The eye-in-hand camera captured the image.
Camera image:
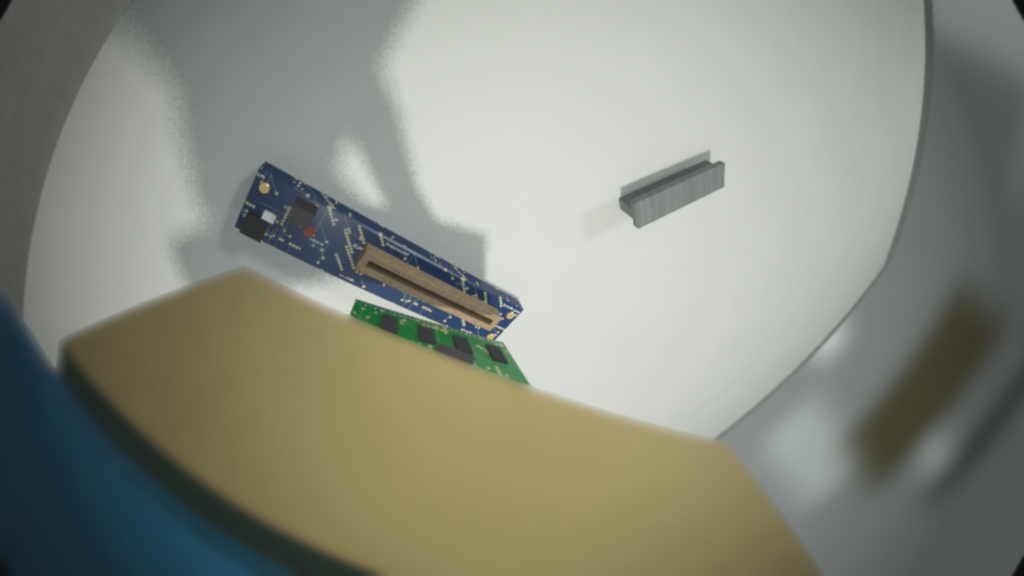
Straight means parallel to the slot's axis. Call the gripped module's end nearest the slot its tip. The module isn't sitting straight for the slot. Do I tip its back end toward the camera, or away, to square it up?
Away

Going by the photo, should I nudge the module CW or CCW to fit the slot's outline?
Nudge it 13.3° CW.

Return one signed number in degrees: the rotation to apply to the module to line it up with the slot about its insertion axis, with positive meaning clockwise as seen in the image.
13.3

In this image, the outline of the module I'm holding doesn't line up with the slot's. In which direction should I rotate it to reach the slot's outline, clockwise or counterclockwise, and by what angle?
Clockwise, 13.3°.

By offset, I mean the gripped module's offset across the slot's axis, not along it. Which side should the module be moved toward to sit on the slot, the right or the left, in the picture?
right

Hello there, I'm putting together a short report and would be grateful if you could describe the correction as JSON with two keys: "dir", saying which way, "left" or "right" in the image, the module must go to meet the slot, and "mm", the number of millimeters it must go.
{"dir": "right", "mm": 4.1}

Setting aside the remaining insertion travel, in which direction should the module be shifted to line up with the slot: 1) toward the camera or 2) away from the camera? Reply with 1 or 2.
1

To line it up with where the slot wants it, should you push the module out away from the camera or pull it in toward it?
Pull in

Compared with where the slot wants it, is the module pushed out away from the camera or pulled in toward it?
Pushed out
